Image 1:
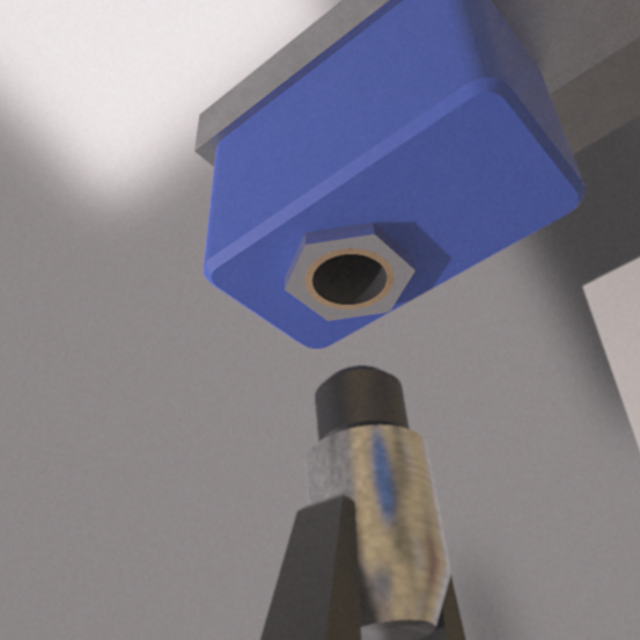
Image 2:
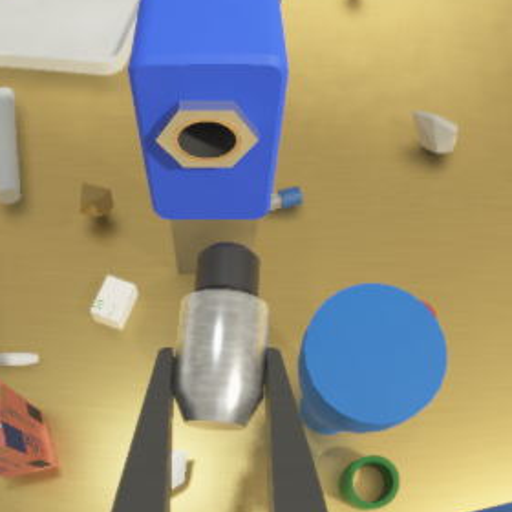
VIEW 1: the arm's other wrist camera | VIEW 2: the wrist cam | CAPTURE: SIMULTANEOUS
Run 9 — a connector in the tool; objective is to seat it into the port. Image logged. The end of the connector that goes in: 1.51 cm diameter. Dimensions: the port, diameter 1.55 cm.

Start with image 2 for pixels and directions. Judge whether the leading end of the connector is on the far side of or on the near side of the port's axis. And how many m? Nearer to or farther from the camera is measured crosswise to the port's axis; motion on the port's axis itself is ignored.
Far side, 0.0044 m

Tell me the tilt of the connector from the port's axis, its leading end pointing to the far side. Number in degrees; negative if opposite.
0

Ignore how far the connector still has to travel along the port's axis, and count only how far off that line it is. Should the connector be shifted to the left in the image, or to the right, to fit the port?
It should be shifted to the left.
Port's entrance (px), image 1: (349, 280)
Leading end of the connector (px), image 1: (357, 382)
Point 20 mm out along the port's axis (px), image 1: (354, 357)
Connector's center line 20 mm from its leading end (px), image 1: (371, 490)
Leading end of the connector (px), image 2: (229, 252)
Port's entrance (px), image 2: (207, 140)
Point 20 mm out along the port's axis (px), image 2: (205, 204)
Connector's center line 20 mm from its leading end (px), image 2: (222, 331)
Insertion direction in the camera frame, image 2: [0.00, -0.84, 0.54]
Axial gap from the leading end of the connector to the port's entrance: 0.0307 m
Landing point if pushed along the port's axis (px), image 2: (228, 150)
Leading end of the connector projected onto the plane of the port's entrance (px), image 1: (348, 255)

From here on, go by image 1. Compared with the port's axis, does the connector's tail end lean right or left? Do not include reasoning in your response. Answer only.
Right

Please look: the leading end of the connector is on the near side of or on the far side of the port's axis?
Near side

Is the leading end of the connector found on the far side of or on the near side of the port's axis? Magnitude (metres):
Near side, 0.0072 m
